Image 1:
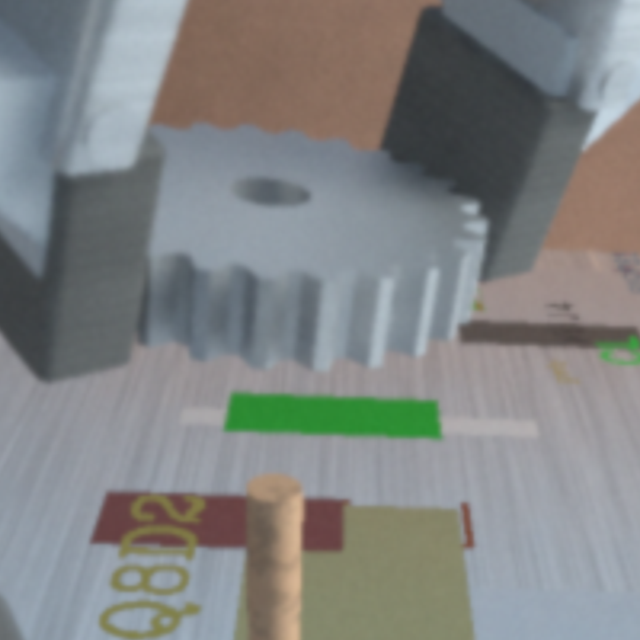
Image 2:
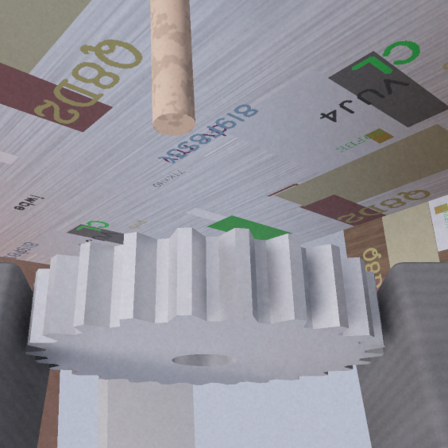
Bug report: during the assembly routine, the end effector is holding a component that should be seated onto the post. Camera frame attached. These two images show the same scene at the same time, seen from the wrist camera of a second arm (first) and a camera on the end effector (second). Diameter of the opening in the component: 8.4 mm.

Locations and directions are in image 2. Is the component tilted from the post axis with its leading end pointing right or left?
right
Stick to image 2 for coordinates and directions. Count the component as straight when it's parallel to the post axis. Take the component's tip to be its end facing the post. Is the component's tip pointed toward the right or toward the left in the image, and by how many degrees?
Toward the right, 2°
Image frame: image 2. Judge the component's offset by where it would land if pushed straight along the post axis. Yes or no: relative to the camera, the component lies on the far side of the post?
No
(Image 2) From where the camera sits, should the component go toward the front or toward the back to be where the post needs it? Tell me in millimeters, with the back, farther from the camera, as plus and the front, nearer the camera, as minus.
+2.2 mm
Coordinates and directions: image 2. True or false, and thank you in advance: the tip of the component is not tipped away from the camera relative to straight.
False
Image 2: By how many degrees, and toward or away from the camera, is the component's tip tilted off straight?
4 degrees, away from the camera.
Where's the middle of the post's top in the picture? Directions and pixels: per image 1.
(274, 487)
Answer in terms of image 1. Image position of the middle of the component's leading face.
(263, 273)
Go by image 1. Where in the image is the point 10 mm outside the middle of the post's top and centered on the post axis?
(274, 412)
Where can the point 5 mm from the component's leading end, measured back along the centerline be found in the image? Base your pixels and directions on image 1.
(266, 227)
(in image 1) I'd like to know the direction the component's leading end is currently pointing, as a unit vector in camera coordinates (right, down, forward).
[-0.13, 0.82, 0.56]
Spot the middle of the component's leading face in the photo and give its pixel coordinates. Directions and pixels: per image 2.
(203, 295)
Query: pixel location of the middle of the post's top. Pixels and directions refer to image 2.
(174, 124)
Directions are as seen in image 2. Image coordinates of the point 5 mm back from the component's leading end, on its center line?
(203, 331)
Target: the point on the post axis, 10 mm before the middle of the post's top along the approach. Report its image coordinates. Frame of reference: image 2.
(176, 182)
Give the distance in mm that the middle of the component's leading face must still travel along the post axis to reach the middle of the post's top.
28.1 mm
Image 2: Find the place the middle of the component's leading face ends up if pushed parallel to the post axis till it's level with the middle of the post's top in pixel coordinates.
(194, 116)
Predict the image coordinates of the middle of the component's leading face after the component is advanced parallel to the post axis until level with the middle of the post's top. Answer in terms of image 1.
(263, 503)
